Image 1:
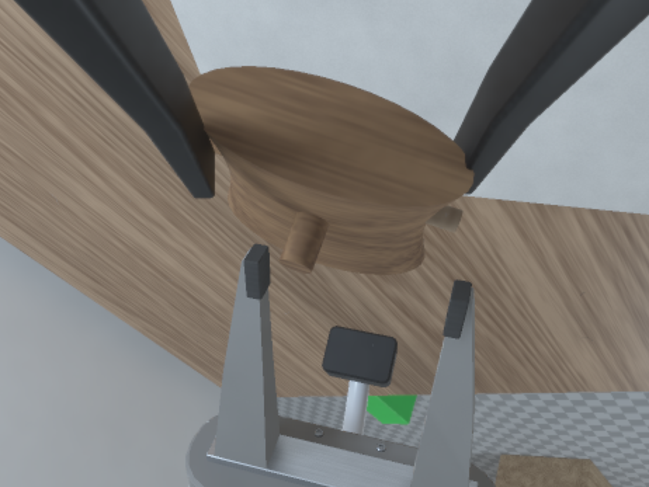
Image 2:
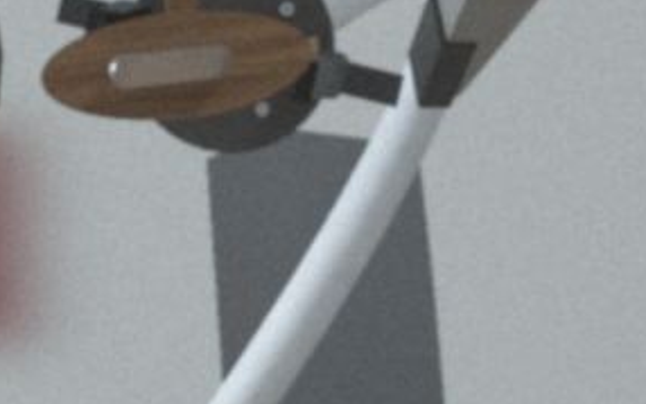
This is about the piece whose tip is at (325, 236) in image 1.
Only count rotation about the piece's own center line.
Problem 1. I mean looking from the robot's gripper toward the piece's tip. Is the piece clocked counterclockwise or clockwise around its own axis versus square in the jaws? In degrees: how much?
Clockwise, 20.4°
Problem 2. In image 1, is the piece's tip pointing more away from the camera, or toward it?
Away
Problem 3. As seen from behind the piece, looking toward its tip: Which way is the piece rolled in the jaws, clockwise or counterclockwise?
Clockwise
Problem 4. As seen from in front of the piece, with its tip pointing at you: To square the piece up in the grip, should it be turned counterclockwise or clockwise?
Clockwise
